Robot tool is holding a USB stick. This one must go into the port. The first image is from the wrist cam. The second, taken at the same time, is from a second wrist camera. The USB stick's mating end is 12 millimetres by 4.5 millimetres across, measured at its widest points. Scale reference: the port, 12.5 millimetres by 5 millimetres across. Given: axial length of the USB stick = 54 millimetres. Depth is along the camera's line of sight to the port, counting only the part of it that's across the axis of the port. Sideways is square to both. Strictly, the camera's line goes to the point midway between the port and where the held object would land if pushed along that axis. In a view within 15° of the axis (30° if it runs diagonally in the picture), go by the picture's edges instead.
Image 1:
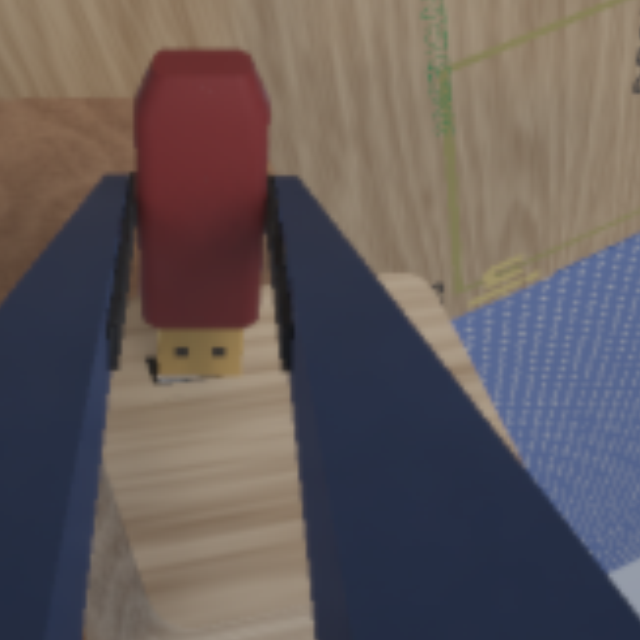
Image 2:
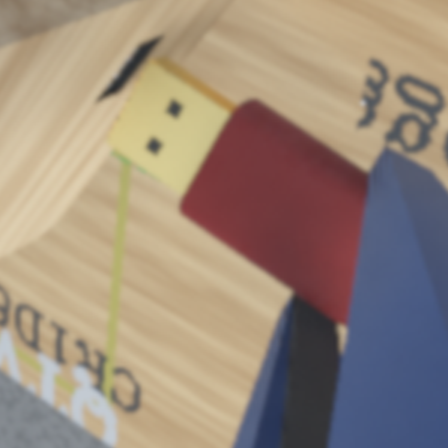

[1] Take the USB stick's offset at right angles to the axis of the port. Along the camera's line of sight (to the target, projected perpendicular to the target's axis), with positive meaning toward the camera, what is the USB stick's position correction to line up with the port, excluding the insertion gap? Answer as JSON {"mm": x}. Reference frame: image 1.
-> {"mm": -1.7}
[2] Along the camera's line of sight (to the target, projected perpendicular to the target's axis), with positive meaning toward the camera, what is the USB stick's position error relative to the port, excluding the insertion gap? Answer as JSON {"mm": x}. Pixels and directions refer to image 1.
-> {"mm": 1.7}
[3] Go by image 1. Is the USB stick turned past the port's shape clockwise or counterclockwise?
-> clockwise
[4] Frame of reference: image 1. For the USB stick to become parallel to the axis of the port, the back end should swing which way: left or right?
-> right
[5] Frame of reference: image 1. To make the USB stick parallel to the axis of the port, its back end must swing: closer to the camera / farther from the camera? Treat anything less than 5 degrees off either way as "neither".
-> neither
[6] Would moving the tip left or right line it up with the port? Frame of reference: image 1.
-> left
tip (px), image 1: [200, 366]
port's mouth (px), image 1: [187, 367]
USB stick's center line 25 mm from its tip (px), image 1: [200, 241]
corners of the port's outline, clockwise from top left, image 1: [144, 357], [220, 349], [231, 376], [154, 385]
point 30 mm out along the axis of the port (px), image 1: [252, 243]
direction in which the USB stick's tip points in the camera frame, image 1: [-0.01, 0.81, 0.59]
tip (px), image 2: [133, 98]
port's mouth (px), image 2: [128, 69]
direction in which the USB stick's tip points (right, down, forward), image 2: [-0.83, -0.55, 0.10]
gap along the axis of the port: 3.7 mm
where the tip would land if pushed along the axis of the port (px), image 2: [115, 74]
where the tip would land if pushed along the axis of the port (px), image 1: [192, 379]
